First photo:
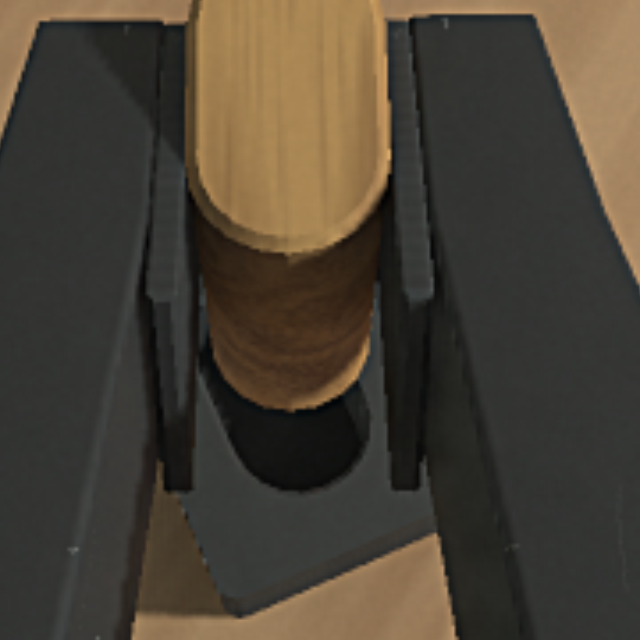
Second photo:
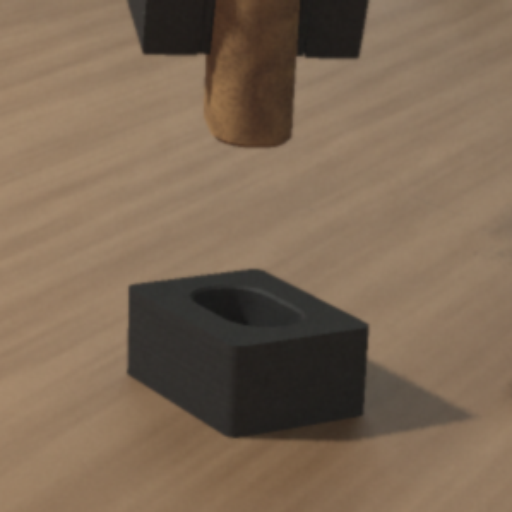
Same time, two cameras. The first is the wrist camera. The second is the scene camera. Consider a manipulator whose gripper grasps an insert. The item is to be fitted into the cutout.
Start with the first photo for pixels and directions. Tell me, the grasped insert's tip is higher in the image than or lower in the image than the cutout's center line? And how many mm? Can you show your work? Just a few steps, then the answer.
Leading end at [289, 282], cutout at [277, 379]
Gap along the axis ≈ 28.2 mm
Pushed straight in, it lands at [290, 372]
Its miss has a component of 6.9 px up in the image
Scale that way ≈ 10.38 px/mm
Offset = 6.9 / 10.38 = 0.7 mm
Answer: higher, 0.7 mm
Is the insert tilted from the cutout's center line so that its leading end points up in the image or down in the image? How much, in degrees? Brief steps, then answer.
Leading end at [289, 282]
30 mm back along its center line: [287, 118]
If it were straight, that would be at [287, 138]
The difference has a component of 20.6 px up in the image
At about 14.69 px/mm, that's 20.6 / 14.69 = 1.4 mm
Its upper end leans asin(1.4 / 30) = 3° that way, so its leading end points down in the image
Answer: down, 3°
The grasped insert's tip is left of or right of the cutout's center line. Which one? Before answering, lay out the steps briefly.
Leading end at [289, 282], cutout at [277, 379]
Gap along the axis ≈ 28.2 mm
Pushed straight in, it lands at [290, 372]
Its miss has a component of 13.4 px right
Scale that way ≈ 10.66 px/mm
Offset = 13.4 / 10.66 = 1.3 mm
Answer: right
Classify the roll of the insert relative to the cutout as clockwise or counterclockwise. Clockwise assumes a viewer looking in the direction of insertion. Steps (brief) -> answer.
Across its leading end, its midline runs from [220, 283] to [358, 281]
Matched to the cutout, that would run from [226, 308] to [352, 256]
So it's rolled about 23° clockwise
Answer: clockwise
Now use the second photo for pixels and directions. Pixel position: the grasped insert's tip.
[247, 130]
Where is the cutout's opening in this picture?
[247, 305]
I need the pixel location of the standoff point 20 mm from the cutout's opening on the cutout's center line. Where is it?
[252, 181]
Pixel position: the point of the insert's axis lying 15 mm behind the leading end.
[251, 32]
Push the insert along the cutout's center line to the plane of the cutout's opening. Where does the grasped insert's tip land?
[239, 306]
